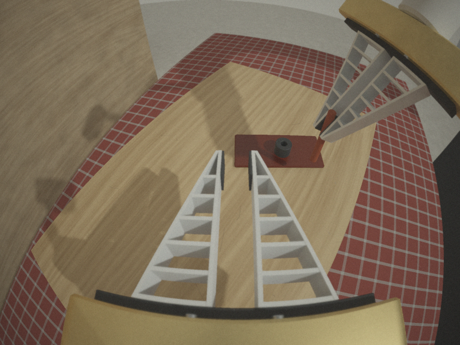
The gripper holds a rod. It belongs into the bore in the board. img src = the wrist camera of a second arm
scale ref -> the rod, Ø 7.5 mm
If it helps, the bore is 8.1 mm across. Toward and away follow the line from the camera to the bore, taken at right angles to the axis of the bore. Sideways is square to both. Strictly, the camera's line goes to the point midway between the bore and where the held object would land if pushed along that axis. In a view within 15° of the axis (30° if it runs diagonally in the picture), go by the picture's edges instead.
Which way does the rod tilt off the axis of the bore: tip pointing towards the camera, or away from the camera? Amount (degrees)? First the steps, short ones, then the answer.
If it were straight, the rod would be seen about 42° from end-on
It's seen about 42° from end-on
Its top leans 42 - 42 = 0°
Answer: 0°

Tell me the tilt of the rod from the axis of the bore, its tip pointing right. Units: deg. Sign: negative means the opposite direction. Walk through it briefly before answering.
Tip at (313,159)
50 mm back along its center line: (327,125)
If it were straight, that would be at (327,125)
The difference has a component of 0.0 px left
At about 1.11 px/mm, that's 0.0 / 1.11 = 0.0 mm
Its top leans asin(0.0 / 50) = 0° that way
Answer: 0

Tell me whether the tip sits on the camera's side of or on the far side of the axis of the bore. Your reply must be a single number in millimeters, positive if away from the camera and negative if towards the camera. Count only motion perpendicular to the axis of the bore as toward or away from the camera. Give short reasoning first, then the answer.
Tip at (313,159), bore at (283,143)
Gap along the axis ≈ 14.6 mm
Pushed straight in, it lands at (309,167)
Its miss has a component of 14.8 px towards the camera
Scale that way ≈ 0.66 px/mm
Offset = 14.8 / 0.66 = 22.4 mm
Answer: -22.4
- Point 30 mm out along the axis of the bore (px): (288,125)
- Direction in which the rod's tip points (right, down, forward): [0.02, 0.57, 0.82]
